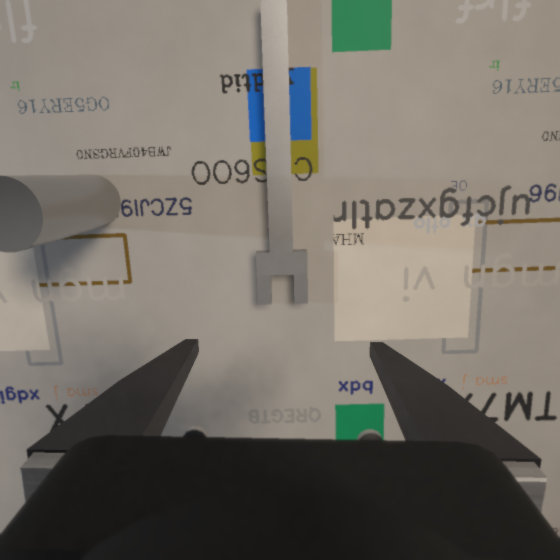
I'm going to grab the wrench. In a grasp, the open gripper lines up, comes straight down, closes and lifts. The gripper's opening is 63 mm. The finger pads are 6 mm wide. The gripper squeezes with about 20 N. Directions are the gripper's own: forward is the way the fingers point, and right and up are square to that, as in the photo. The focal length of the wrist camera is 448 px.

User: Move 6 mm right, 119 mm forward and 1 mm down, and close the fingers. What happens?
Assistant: The fingers miss it, and close on air.

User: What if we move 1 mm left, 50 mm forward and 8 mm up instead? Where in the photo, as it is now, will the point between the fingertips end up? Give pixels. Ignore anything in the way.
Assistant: (282, 291)

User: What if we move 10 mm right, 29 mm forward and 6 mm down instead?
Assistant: (308, 334)
